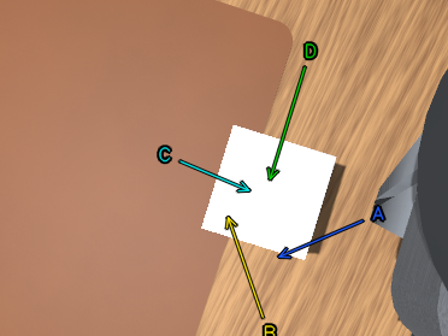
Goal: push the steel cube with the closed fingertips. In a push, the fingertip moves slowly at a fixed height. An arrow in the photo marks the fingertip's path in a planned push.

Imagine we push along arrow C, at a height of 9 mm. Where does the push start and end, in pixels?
From [180, 161] to [248, 190]

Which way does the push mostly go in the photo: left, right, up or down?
right

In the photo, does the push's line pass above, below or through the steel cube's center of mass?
Through it

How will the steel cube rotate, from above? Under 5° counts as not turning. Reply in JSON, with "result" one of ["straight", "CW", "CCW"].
{"result": "straight"}
